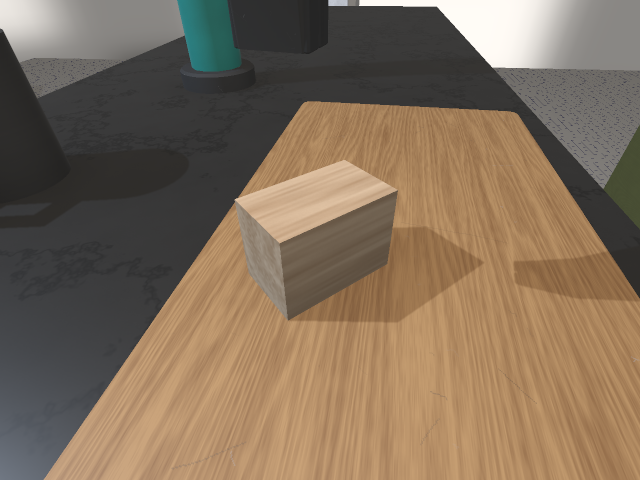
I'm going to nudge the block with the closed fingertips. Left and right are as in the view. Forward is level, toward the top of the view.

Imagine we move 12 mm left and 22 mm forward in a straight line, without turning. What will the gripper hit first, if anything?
Nothing
